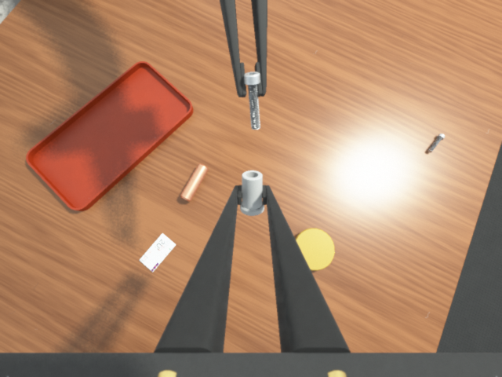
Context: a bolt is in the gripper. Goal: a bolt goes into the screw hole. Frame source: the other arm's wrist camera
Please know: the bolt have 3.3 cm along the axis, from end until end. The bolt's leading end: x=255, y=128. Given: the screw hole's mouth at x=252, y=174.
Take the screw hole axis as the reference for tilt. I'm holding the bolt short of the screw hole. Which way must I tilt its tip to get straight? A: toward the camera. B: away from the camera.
A

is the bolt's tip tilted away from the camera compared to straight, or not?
yes

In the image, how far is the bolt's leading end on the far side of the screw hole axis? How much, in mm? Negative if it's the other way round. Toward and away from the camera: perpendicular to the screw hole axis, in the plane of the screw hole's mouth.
+25.7
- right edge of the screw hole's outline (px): x=258, y=174
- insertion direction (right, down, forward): [0.00, 0.87, 0.49]
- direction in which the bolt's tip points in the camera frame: [0.08, 0.80, 0.59]

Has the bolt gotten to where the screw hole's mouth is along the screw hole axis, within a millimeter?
no
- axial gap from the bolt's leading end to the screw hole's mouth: 20.7 mm
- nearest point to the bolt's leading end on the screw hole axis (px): x=252, y=141
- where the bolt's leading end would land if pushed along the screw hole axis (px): x=255, y=157
